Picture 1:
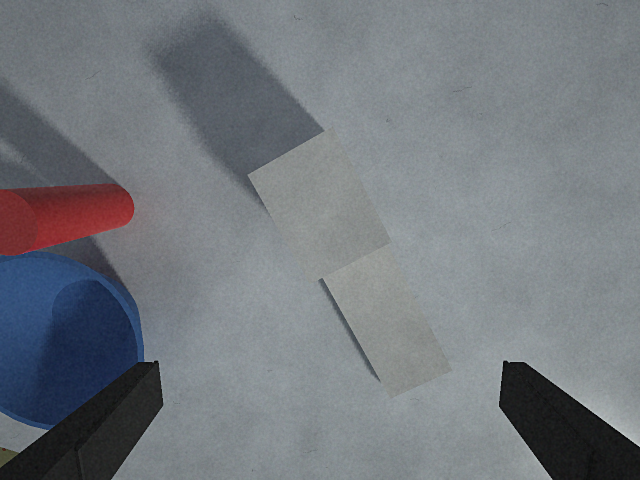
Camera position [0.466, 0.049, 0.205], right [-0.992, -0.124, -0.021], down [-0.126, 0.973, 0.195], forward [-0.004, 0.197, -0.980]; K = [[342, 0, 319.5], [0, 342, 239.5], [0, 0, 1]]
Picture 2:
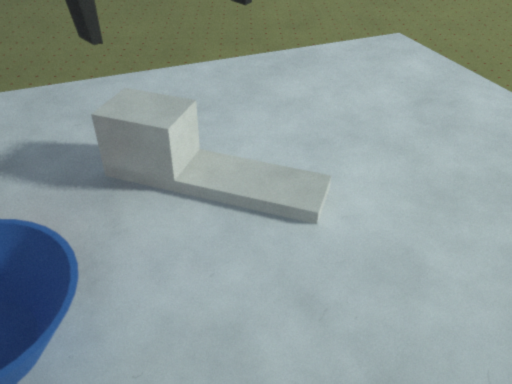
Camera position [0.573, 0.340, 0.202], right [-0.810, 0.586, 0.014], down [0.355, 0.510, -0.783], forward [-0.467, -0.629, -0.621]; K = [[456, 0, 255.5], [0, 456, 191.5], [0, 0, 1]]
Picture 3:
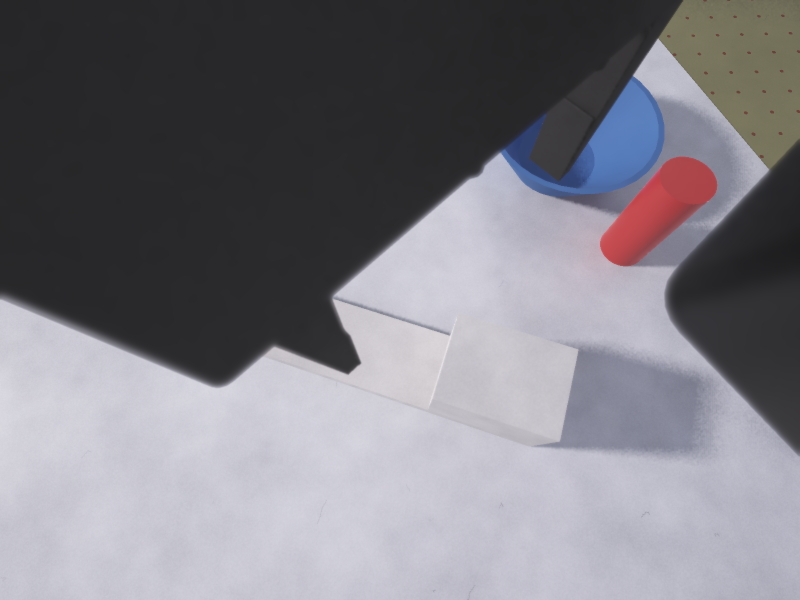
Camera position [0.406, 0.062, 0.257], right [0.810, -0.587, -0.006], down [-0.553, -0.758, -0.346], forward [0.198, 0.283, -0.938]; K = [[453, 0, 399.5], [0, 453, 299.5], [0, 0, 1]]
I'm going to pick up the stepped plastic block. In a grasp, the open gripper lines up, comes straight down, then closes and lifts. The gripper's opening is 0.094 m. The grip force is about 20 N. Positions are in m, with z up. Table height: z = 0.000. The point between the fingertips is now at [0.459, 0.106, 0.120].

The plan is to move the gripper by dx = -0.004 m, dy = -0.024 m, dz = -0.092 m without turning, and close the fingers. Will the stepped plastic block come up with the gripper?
Yes
